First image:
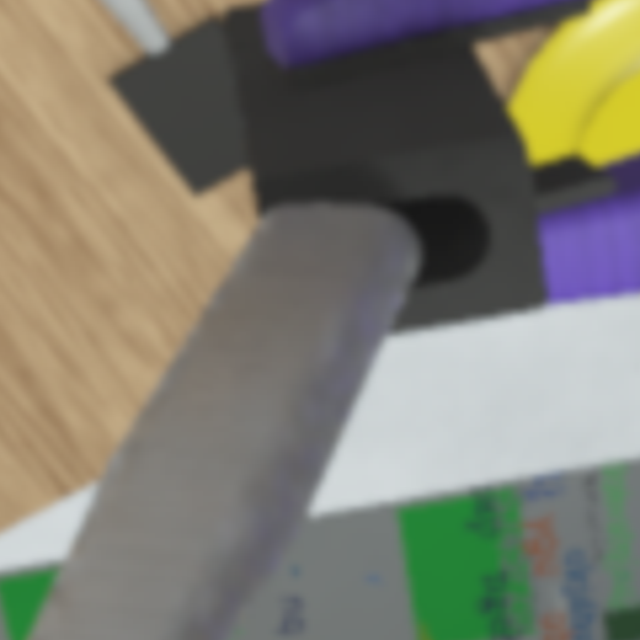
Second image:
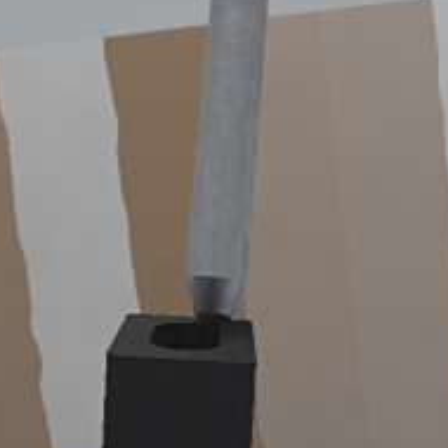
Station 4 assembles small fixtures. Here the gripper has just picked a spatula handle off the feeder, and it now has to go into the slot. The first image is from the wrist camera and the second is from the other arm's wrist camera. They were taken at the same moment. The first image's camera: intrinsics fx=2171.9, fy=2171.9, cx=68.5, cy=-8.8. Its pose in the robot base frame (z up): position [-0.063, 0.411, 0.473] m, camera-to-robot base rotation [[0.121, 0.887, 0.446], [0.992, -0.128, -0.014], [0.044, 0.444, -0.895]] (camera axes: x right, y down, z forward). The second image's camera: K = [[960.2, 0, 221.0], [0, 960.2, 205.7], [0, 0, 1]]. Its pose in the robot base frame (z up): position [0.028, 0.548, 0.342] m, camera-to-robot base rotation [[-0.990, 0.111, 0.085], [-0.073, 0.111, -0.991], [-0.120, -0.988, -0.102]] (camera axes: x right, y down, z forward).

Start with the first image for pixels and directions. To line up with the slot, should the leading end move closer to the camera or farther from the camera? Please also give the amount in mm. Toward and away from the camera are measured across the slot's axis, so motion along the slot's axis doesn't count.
farther, 3.8 mm
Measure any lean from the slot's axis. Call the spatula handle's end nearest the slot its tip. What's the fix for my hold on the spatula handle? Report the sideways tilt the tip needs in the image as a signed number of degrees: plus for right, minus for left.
-18°
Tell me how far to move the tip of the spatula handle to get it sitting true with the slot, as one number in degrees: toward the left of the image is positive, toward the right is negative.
18°
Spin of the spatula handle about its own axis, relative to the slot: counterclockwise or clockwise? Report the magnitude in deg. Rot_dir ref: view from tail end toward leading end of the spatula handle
clockwise, 6 degrees
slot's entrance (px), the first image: (402, 245)
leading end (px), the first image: (346, 228)
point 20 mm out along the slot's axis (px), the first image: (438, 347)
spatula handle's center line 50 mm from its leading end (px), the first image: (181, 536)
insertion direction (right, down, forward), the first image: [0.01, -0.29, 0.96]
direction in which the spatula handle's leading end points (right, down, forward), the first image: [0.33, -0.30, 0.89]
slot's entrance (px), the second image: (186, 335)
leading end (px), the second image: (213, 317)
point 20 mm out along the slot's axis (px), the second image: (195, 172)
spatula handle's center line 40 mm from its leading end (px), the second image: (237, 27)
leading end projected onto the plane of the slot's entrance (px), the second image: (212, 329)
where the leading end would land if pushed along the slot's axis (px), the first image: (344, 221)
